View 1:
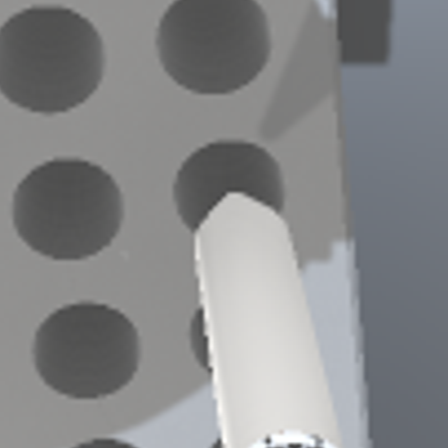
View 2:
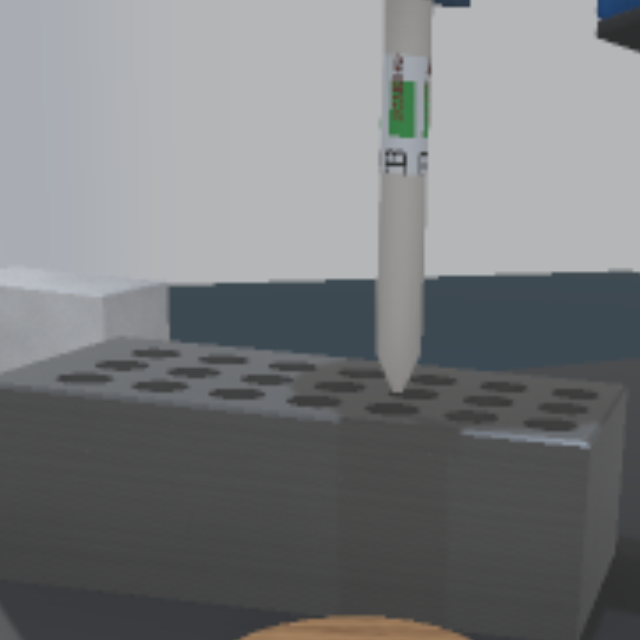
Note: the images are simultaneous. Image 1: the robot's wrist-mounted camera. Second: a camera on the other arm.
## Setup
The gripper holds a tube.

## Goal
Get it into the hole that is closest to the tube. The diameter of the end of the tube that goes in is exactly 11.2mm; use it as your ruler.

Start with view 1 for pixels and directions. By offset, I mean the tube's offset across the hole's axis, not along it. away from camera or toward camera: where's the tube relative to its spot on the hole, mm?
toward camera, 1.1 mm
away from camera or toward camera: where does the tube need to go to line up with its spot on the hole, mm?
away from camera, 1.1 mm
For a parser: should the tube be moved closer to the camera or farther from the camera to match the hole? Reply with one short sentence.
It should be moved farther from the camera.
